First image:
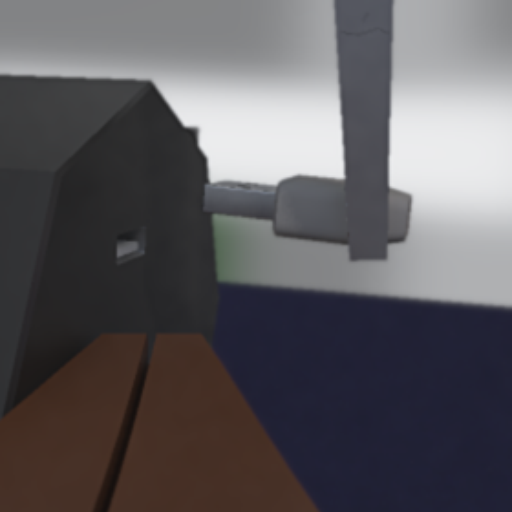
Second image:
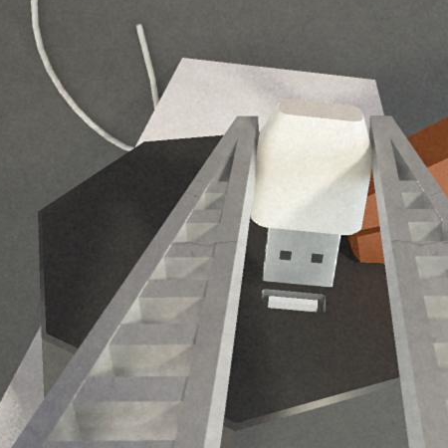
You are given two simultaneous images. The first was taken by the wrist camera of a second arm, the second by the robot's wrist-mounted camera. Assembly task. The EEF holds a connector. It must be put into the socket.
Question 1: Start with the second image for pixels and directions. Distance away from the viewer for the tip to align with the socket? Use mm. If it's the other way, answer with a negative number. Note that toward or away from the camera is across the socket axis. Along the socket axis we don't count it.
9.3
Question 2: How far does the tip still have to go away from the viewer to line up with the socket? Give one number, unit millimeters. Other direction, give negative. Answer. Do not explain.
9.3
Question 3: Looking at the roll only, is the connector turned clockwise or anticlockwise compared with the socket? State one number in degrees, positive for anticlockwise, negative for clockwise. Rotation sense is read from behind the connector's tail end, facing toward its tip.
0.0
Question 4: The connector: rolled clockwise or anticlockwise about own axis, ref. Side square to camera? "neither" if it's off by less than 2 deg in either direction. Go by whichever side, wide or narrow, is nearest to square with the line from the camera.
anticlockwise
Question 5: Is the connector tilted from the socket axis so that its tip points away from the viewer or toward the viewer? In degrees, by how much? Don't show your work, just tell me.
2.2 deg toward
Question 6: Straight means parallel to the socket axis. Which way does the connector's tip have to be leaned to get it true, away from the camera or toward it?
Away
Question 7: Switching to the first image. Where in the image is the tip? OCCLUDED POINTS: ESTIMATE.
(213, 195)
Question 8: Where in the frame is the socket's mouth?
(131, 244)
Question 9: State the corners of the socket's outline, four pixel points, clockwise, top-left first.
(117, 235), (145, 226), (144, 253), (116, 265)
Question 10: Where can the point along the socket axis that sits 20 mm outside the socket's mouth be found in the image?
(246, 255)
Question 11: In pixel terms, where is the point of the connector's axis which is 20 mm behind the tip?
(334, 209)
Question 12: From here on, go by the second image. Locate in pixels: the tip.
(297, 276)
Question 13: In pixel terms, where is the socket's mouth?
(293, 300)
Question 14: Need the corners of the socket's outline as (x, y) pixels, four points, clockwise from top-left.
(262, 288), (325, 294), (325, 312), (260, 307)
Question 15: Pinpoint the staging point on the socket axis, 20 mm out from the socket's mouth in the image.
(306, 214)
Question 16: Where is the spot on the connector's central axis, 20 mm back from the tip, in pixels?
(311, 174)
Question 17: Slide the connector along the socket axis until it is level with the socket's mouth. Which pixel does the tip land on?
(288, 337)
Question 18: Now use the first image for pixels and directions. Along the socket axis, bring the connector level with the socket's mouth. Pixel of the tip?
(135, 189)
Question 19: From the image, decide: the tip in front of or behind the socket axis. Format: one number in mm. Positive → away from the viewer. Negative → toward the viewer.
-0.6
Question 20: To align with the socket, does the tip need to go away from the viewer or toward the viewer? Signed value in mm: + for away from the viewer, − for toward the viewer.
0.6
